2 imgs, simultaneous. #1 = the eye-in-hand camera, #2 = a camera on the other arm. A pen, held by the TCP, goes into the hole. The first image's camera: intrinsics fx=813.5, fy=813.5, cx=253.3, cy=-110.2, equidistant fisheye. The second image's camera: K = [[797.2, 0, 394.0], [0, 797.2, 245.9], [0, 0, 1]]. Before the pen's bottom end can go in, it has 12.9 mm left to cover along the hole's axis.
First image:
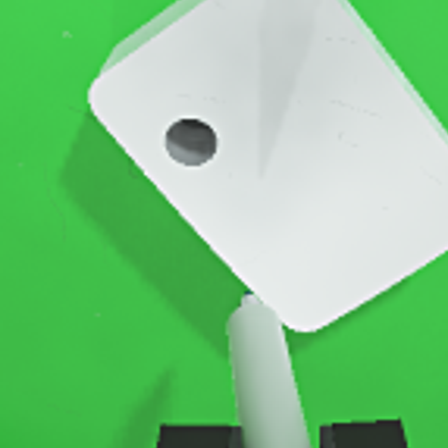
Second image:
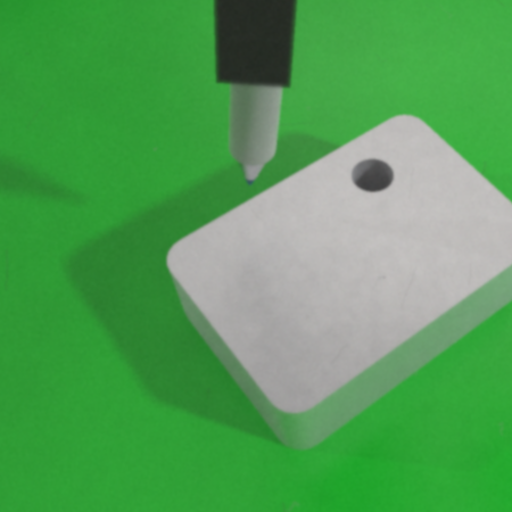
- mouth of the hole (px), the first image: (190, 142)
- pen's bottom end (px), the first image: (248, 292)
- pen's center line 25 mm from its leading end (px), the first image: (257, 348)
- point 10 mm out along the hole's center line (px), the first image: (186, 162)
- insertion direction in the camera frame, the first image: [0.02, -0.12, 0.99]
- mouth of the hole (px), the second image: (372, 175)
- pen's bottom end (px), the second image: (249, 183)
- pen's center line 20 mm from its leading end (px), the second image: (253, 135)
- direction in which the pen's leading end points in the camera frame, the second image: [-0.19, 0.47, 0.86]
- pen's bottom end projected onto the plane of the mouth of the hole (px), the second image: (255, 213)
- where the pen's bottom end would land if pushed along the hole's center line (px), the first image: (249, 261)
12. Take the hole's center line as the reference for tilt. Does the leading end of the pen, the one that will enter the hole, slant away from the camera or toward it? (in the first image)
away
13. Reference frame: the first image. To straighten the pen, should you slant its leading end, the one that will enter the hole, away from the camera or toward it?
toward
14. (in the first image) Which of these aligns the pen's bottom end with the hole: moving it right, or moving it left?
left
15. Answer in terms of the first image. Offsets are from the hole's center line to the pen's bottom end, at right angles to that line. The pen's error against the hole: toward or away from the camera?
Away
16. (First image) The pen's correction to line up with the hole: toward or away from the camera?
Toward
